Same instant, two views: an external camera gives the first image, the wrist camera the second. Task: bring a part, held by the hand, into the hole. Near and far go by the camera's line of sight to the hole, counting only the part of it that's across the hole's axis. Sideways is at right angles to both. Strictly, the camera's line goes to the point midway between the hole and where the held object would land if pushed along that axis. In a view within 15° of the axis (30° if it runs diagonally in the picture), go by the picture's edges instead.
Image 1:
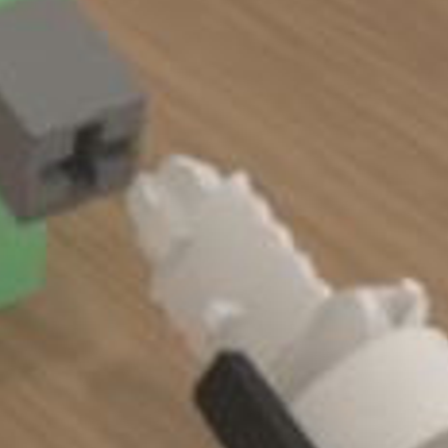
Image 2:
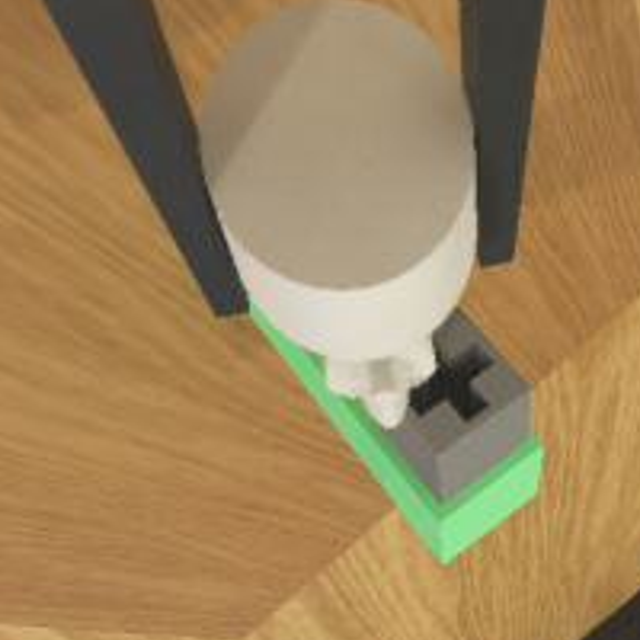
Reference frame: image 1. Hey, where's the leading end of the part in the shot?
[158, 183]

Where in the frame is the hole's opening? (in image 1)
[85, 161]

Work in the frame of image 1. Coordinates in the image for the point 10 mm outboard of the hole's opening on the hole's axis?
[118, 205]

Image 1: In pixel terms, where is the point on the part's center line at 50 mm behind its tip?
[332, 419]

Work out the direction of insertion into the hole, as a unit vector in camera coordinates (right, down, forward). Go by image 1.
[-0.48, -0.64, 0.60]

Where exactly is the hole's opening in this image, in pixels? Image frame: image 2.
[448, 379]

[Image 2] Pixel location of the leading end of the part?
[383, 382]

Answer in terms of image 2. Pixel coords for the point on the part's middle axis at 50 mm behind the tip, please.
[352, 223]

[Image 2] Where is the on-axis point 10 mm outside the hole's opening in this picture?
[447, 355]

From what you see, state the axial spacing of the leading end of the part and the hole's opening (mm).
5.2 mm

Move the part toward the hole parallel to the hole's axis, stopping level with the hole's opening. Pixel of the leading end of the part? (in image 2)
[385, 394]

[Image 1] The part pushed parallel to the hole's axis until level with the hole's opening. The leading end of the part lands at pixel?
[140, 161]

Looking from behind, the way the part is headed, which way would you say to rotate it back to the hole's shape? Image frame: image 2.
Counterclockwise.

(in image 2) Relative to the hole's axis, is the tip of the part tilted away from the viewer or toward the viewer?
Toward

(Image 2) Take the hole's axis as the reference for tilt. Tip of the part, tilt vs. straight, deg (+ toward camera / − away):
2°

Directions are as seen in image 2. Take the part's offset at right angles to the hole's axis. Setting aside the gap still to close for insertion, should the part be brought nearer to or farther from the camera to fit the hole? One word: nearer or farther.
farther

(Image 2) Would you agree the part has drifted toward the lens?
Yes

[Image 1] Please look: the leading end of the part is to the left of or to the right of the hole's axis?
Right

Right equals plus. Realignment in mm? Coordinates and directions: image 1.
-6.7 mm

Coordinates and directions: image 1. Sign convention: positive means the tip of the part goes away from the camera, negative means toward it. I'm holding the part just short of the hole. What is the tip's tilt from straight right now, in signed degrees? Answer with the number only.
-2

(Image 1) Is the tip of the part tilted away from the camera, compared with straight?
No
